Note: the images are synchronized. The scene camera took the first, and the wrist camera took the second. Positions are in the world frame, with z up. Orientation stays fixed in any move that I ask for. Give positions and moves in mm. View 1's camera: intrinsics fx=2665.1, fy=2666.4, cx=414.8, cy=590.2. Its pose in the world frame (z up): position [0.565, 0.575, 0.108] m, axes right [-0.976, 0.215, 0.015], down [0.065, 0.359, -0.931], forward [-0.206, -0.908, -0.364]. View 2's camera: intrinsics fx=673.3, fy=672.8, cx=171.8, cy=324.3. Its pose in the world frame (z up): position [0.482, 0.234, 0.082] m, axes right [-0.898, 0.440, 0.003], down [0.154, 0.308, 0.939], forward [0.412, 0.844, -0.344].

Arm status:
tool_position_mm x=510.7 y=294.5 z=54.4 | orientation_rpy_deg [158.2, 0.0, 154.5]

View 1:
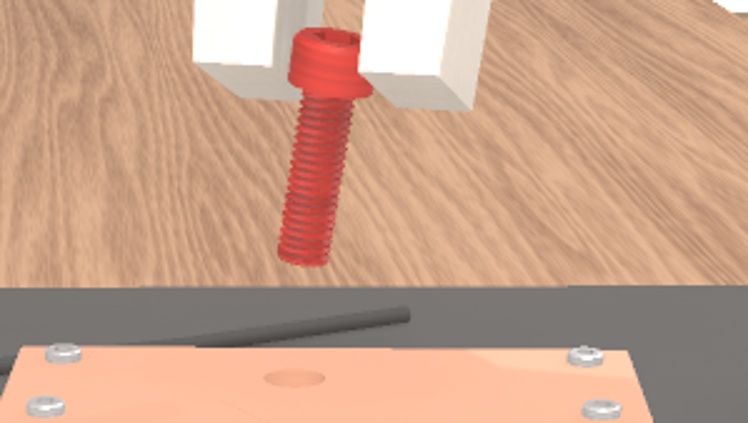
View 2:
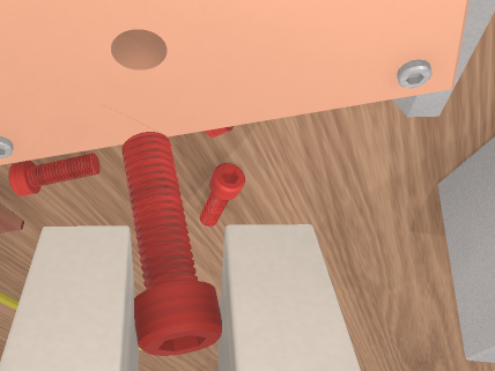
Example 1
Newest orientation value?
[158.2, 0.0, 154.5]
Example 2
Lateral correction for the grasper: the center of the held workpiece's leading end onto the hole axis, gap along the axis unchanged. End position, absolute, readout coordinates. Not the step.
x=511.5 y=293.9 z=54.4
